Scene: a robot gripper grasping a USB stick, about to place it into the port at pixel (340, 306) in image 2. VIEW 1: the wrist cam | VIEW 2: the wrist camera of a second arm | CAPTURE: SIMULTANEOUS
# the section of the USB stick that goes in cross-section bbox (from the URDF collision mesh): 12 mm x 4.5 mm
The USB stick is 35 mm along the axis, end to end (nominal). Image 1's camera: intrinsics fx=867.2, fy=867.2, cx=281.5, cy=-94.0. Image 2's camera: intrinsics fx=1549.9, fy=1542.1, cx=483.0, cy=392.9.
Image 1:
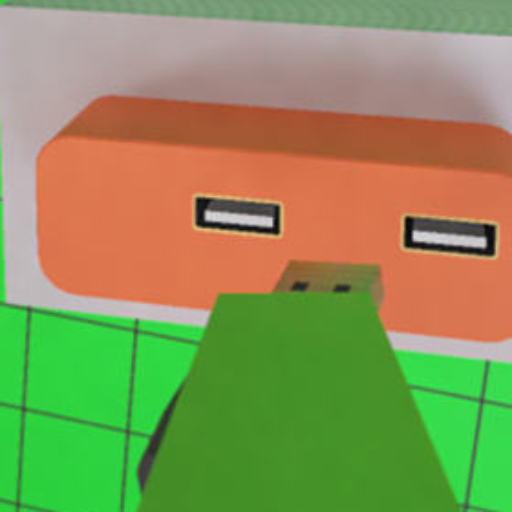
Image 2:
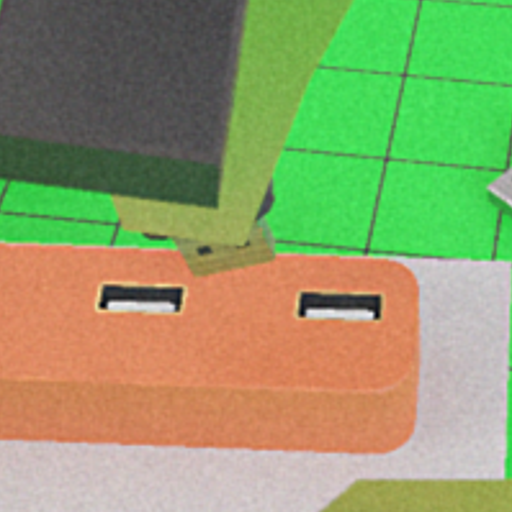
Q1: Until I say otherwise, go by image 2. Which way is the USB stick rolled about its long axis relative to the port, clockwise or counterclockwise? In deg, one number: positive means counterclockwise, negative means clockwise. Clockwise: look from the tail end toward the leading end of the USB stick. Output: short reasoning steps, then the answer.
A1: Across its leading end, its midline runs from [193, 267] to [276, 249]
Matched to the port, that would run from [193, 261] to [275, 255]
So it's rolled about 10° counterclockwise
=> 10
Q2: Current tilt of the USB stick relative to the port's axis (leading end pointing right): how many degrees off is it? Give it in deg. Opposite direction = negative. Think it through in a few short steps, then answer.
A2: Leading end at [234, 258]
10 mm back along its center line: [212, 214]
If it were straight, that would be at [226, 211]
The difference has a component of 13.9 px left
At about 7.49 px/mm, that's 13.9 / 7.49 = 1.9 mm
Its tail end leans asin(1.9 / 10) = 11° that way, so its leading end points right
=> 11
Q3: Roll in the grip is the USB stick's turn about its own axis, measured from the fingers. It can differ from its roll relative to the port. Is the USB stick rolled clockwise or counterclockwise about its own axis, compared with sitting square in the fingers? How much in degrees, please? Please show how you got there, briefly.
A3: Across its leading end, its midline runs from [193, 267] to [276, 249]
Square in the fingers, that would run from [193, 261] to [275, 256]
So it's rolled about 11° counterclockwise
=> 11° counterclockwise
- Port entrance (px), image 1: [449, 236]
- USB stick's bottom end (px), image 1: [336, 277]
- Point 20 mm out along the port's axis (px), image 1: [453, 327]
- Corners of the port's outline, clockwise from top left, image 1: [404, 215], [496, 224], [495, 257], [403, 248]
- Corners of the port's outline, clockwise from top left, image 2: [300, 291], [382, 295], [380, 320], [296, 317]
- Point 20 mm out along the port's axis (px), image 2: [331, 215]
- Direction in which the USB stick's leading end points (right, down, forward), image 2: [0.16, 0.52, 0.84]
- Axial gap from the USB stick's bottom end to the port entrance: 11.1 mm
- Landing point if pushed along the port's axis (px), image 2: [243, 307]
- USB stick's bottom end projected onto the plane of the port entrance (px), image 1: [345, 232]
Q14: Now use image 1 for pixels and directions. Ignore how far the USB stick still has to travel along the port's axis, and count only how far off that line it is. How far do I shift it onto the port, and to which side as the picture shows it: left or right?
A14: 14.0 mm to the right
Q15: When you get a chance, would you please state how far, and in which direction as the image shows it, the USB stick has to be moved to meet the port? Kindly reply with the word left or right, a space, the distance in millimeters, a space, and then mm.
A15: right 14.0 mm
